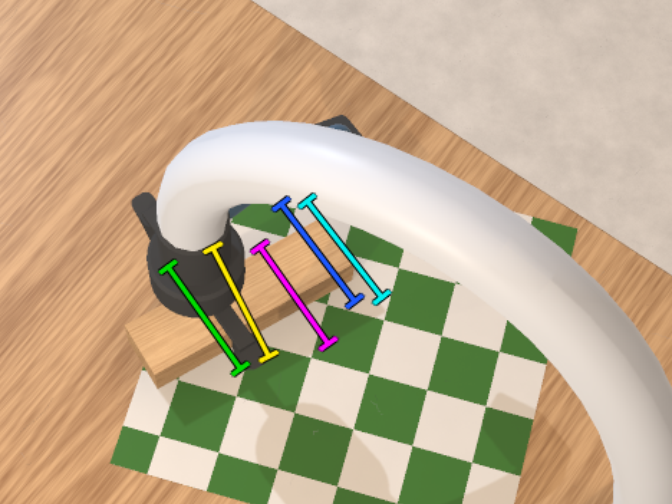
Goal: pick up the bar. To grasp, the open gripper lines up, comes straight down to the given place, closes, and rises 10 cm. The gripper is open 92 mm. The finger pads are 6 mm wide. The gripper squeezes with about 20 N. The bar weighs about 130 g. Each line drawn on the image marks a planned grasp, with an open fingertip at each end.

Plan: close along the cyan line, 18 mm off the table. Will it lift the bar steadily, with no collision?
No.
